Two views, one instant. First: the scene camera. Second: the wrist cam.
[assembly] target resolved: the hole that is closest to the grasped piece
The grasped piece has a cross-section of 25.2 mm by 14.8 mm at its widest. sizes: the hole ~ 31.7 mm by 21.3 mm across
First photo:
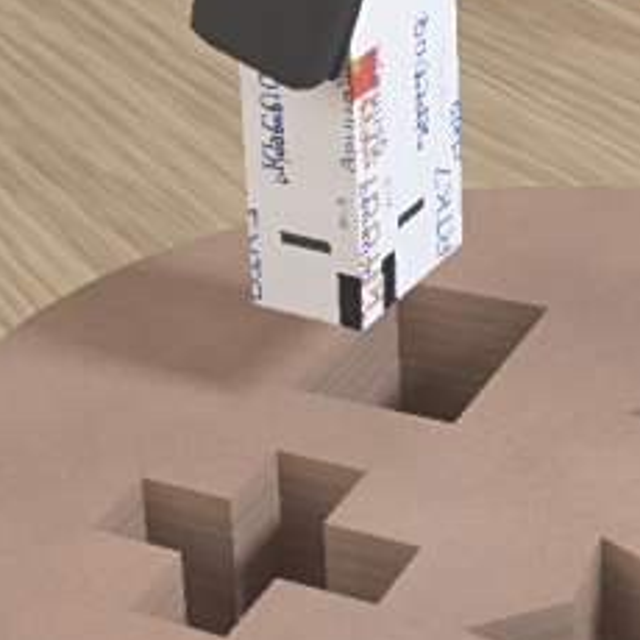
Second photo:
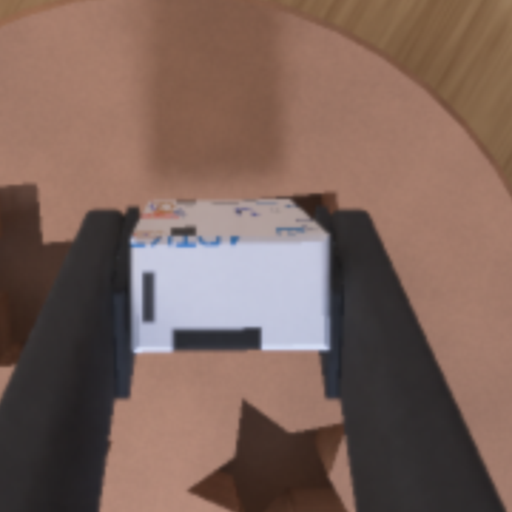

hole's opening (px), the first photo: [422, 347]
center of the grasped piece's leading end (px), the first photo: [360, 277]
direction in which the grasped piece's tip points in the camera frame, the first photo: [0.08, 0.94, 0.33]
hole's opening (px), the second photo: [259, 253]
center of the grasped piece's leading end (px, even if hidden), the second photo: [219, 240]
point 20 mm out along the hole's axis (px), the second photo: [267, 266]
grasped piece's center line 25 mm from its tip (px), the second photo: [223, 257]
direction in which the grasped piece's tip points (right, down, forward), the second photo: [-0.03, -0.07, 1.00]
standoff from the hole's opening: 12 mm
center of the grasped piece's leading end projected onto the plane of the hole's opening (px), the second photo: [217, 234]
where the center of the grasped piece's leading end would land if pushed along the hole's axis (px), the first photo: [364, 367]
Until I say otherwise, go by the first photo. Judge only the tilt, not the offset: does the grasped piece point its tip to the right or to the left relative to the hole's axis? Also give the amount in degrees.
0°
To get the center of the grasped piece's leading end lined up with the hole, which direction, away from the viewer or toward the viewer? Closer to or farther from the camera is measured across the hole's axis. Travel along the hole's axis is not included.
away
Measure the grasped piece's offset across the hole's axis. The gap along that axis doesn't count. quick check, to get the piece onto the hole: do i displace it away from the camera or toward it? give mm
away from the camera, 5 mm
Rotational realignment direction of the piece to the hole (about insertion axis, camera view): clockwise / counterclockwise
counterclockwise
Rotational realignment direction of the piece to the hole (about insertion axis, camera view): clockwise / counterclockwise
counterclockwise
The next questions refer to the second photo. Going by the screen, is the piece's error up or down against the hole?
The error is up on the screen.
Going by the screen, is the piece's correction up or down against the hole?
The correction is down on the screen.
